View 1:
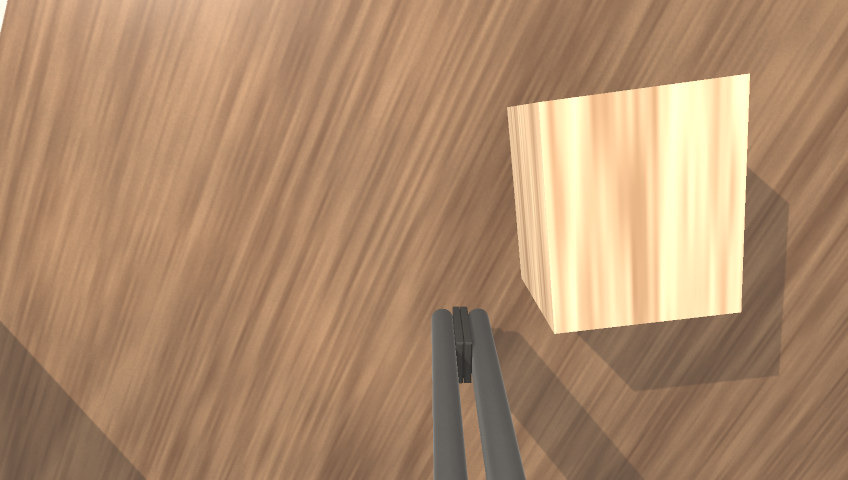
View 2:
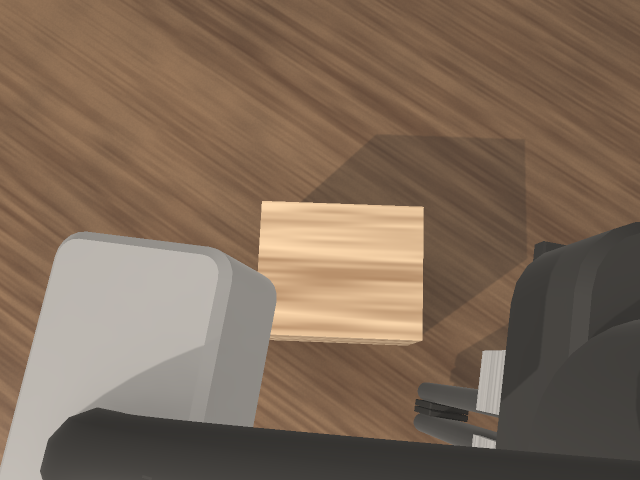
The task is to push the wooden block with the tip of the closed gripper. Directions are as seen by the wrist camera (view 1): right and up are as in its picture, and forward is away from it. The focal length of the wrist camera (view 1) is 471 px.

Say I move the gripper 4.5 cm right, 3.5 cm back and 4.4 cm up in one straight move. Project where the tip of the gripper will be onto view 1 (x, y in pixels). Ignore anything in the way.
[640, 179]

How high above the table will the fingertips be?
3.7 cm

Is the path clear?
No
